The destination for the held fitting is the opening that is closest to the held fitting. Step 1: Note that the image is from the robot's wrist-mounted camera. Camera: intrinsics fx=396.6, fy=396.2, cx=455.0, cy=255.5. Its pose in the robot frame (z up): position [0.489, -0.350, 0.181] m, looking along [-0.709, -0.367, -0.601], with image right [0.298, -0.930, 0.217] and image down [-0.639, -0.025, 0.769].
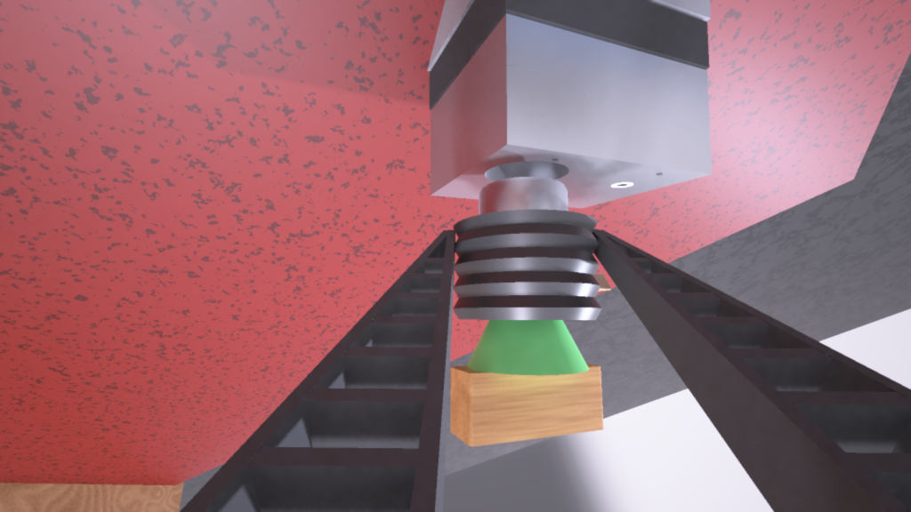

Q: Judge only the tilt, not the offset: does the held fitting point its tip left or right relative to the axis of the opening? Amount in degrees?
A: left, 1°
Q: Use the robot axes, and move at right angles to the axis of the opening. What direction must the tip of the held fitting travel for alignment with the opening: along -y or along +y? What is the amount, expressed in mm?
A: -y, 6.0 mm
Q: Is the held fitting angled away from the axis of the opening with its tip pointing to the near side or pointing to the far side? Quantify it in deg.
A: far side, 5°
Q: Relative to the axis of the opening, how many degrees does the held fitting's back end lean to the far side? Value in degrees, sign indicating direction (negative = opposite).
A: -5
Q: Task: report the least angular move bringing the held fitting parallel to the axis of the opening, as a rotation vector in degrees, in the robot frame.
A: [1, -4, 1]
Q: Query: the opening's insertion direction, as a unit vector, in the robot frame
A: [0.59, 0.00, -0.81]
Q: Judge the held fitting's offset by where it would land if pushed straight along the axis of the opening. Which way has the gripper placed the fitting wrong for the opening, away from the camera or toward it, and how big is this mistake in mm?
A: Toward the camera, 9.1 mm.
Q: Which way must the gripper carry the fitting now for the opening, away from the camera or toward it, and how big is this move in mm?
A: Away from the camera, 9.1 mm.
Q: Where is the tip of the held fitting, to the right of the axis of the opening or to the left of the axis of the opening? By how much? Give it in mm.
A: left, 1.5 mm
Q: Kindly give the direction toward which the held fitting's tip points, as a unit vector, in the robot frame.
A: [0.53, -0.03, -0.85]
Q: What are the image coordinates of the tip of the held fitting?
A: (522, 190)
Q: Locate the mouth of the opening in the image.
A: (526, 173)
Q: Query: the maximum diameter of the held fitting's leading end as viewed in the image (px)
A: 84 px
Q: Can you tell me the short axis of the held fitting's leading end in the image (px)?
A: 25 px
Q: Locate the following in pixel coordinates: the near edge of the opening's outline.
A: (526, 161)
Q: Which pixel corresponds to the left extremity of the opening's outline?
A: (484, 175)
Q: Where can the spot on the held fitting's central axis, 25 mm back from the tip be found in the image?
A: (523, 263)
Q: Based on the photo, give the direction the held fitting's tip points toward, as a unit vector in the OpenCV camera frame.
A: [0.00, -0.99, 0.15]
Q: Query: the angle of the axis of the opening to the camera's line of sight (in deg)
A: 75°
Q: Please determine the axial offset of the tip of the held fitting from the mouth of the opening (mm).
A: 8.4 mm
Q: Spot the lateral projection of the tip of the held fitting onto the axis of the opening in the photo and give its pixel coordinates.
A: (526, 196)
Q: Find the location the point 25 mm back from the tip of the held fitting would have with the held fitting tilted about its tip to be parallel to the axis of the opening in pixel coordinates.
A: (522, 263)
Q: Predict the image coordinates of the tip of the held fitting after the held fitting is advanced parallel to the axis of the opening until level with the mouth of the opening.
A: (521, 166)
